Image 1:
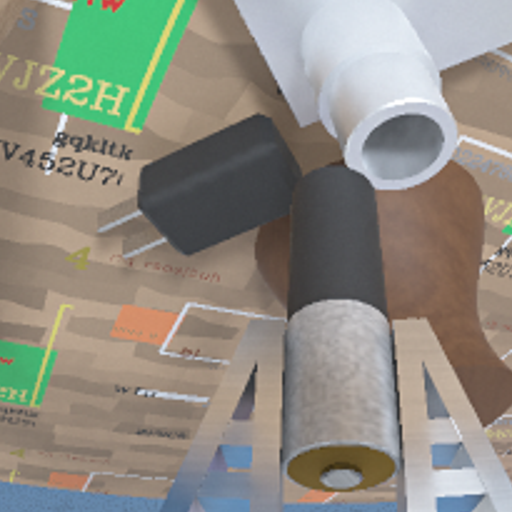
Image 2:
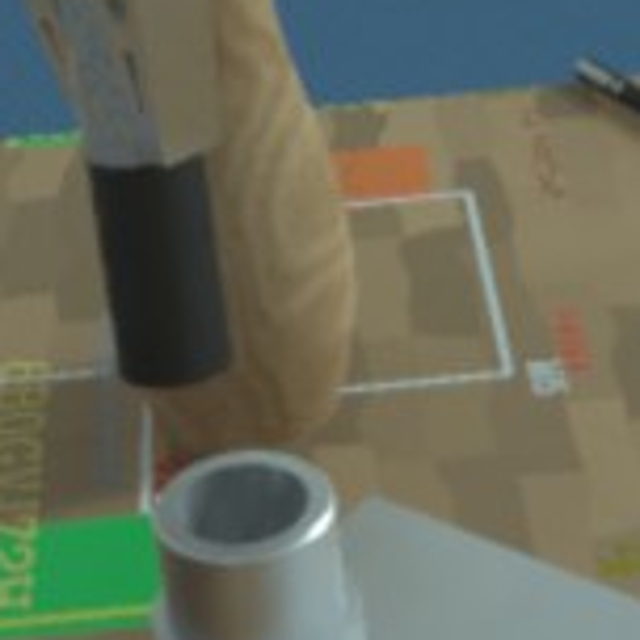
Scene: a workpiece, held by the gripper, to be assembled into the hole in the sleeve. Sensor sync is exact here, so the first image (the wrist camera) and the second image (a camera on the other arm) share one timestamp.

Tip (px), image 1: [333, 197]
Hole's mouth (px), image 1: [403, 148]
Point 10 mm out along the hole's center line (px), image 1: [418, 184]
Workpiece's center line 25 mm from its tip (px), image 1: [337, 311]
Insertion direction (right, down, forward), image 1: [-0.18, -0.68, 0.71]
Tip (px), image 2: [176, 368]
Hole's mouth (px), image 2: [242, 503]
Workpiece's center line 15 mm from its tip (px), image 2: [159, 255]
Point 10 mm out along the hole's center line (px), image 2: [234, 436]
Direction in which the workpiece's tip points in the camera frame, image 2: [0.12, 0.93, 0.34]
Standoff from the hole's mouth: 0.0112 m
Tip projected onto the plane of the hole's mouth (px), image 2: [186, 441]
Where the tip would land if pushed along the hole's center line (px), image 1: [321, 155]
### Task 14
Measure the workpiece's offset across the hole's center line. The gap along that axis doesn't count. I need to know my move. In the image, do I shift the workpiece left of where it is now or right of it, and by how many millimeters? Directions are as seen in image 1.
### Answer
Right of it, 14.6 mm
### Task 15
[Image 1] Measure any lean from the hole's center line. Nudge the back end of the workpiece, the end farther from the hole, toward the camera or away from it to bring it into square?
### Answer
Away from it
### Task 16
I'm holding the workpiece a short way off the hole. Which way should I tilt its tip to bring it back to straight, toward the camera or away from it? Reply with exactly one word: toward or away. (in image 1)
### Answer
toward
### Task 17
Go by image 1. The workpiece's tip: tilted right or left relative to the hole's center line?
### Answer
Right
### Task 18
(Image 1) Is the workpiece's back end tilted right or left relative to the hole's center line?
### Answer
Left
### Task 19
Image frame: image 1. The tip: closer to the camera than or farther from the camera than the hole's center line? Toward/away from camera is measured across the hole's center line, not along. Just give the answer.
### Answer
Closer
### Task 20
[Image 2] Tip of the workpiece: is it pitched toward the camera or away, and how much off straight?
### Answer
Toward, 11°
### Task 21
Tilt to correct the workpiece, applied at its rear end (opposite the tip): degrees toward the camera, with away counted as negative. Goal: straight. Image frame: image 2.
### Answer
11°
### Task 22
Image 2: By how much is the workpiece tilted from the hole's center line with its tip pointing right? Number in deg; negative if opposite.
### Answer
1
